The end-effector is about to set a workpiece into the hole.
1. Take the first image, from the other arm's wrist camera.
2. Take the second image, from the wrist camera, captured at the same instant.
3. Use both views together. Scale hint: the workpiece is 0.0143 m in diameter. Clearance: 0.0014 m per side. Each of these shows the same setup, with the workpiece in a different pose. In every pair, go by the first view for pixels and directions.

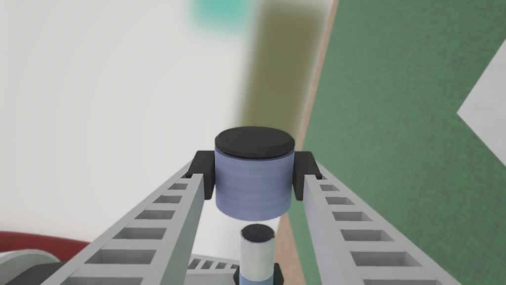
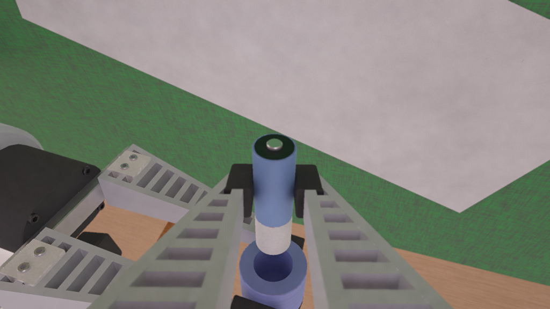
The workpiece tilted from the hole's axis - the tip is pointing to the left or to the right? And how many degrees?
0.0°
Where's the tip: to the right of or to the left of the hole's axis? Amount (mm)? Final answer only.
2.2 mm right

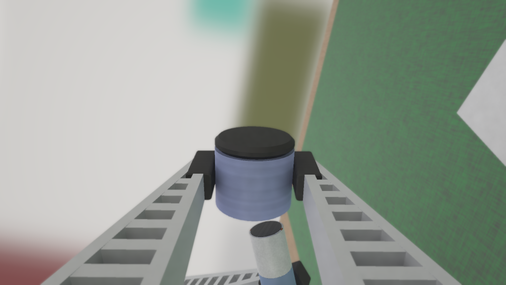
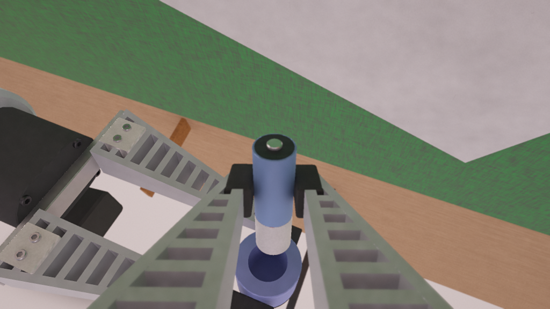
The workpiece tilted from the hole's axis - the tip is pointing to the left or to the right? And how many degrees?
14.0° left
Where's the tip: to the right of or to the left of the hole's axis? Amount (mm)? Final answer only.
5.4 mm right

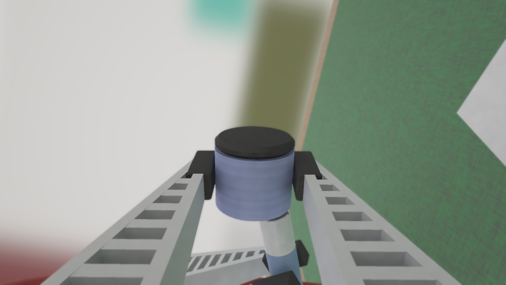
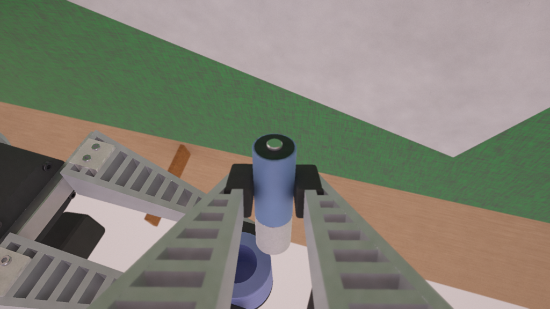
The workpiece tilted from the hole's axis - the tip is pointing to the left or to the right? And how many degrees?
12.3° left
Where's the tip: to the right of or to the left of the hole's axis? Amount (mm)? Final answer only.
8.6 mm right
